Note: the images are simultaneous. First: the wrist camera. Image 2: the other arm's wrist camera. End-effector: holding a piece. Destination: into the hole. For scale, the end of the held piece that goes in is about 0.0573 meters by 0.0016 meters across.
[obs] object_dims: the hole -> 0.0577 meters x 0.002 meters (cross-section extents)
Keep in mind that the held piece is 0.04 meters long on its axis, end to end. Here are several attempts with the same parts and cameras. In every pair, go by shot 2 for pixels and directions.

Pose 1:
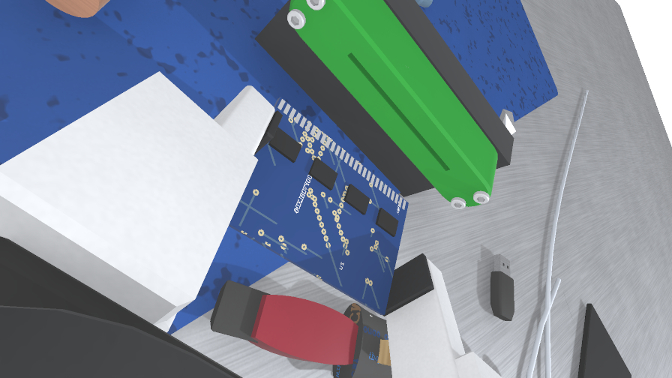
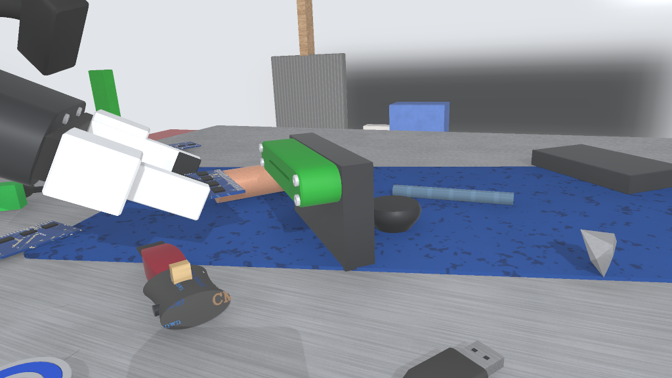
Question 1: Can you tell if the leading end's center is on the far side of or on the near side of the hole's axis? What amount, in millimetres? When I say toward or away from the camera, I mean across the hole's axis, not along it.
Far side, 9.7 mm
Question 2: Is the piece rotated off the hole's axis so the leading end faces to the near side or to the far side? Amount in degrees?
Far side, 7°
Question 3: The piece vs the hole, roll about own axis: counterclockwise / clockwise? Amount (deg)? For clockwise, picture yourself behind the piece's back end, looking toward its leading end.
0°
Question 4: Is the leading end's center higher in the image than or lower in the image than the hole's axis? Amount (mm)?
Lower, 3.3 mm
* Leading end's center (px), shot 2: [231, 179]
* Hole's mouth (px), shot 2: [277, 168]
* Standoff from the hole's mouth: 26.6 mm

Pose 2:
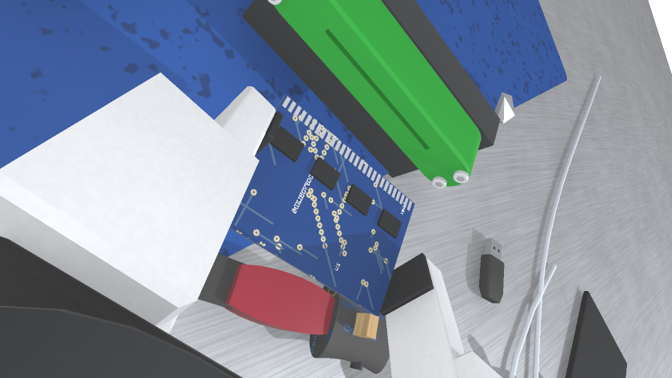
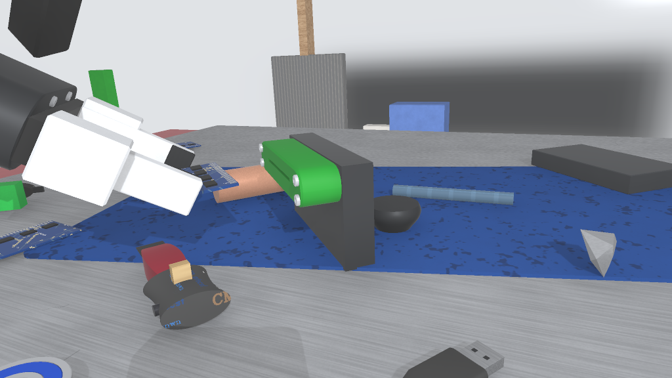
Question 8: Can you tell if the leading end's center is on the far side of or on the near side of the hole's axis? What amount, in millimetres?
Near side, 2.2 mm
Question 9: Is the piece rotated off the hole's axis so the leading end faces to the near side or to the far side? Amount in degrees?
Far side, 6°
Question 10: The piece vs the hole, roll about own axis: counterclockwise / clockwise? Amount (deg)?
0°
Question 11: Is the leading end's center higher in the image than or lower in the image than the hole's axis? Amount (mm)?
Higher, 1.2 mm
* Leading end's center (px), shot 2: [226, 172]
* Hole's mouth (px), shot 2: [277, 168]
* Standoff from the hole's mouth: 30.4 mm

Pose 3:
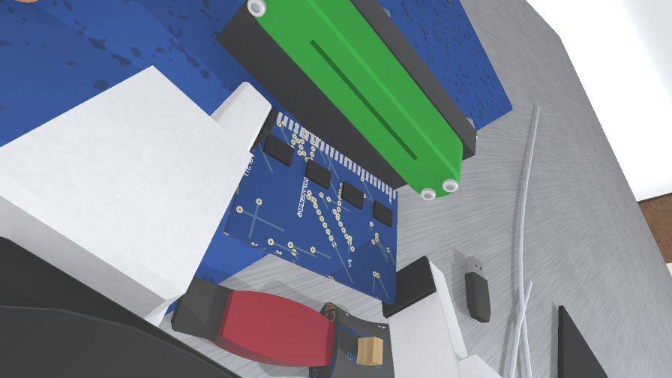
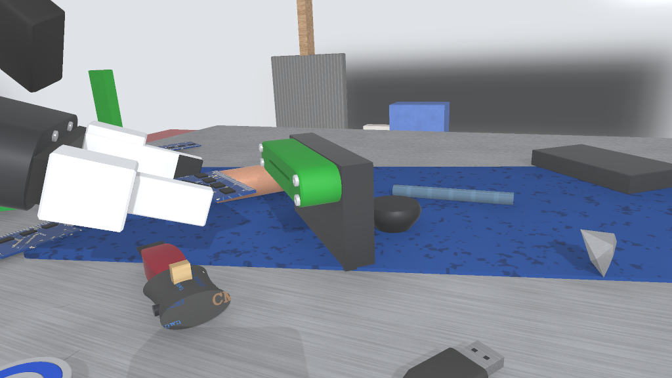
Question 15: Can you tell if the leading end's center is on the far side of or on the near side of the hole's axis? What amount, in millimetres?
Far side, 1.5 mm
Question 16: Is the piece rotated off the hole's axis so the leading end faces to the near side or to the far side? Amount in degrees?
Far side, 14°
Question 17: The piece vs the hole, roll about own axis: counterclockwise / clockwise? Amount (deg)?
0°
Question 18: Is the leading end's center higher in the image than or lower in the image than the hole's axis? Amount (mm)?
Lower, 3.9 mm
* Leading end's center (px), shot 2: [235, 180]
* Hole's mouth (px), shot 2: [277, 168]
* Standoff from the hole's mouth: 25.4 mm

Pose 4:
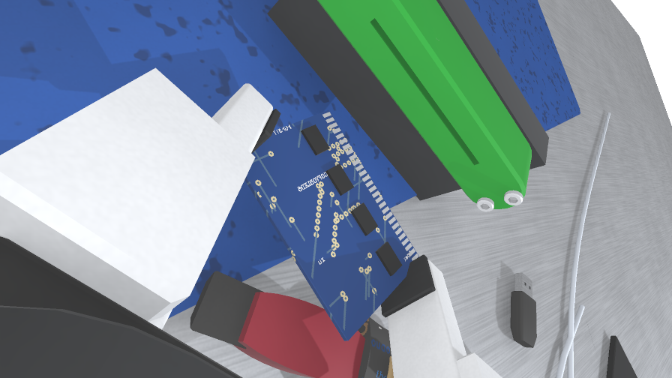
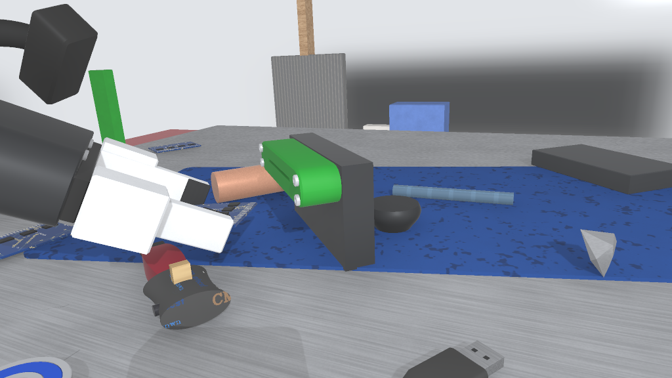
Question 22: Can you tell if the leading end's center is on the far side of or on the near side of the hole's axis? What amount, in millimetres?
Near side, 3.6 mm
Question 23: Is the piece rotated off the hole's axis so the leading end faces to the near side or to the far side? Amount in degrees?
Near side, 20°
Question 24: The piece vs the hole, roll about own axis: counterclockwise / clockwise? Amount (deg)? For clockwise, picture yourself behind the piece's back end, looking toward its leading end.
Counterclockwise, 7°
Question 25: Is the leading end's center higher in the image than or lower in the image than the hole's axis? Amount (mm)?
Lower, 23.7 mm
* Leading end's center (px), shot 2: [247, 213]
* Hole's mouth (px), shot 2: [277, 168]
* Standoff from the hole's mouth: 21.8 mm

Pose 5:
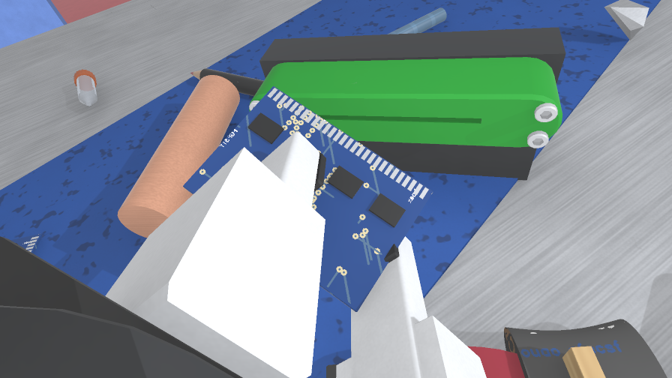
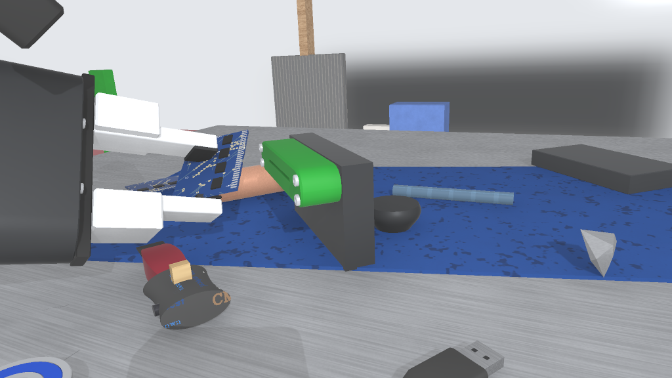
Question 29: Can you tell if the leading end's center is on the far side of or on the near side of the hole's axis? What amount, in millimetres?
Far side, 6.5 mm
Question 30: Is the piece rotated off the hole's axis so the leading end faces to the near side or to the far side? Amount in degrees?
Near side, 25°
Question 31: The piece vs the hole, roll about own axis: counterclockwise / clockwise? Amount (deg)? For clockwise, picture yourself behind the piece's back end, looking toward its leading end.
Clockwise, 23°
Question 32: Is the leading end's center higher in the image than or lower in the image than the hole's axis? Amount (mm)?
Higher, 8.8 mm
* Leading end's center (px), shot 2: [243, 157]
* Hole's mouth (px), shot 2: [277, 168]
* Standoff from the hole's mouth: 18.4 mm

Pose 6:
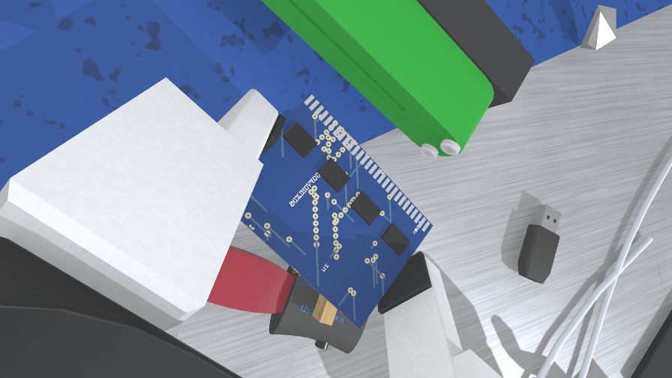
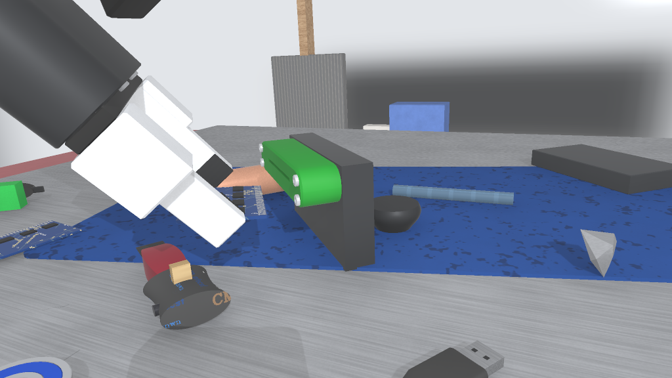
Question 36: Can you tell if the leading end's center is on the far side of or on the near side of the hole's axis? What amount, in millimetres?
Near side, 29.8 mm
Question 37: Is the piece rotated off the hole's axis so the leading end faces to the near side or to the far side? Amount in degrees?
Near side, 6°
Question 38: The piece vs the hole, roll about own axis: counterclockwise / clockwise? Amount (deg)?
Counterclockwise, 1°
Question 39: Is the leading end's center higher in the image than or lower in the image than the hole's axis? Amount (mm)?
Lower, 16.5 mm
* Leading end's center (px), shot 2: [263, 200]
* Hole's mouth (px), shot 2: [277, 168]
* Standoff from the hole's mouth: 15.6 mm
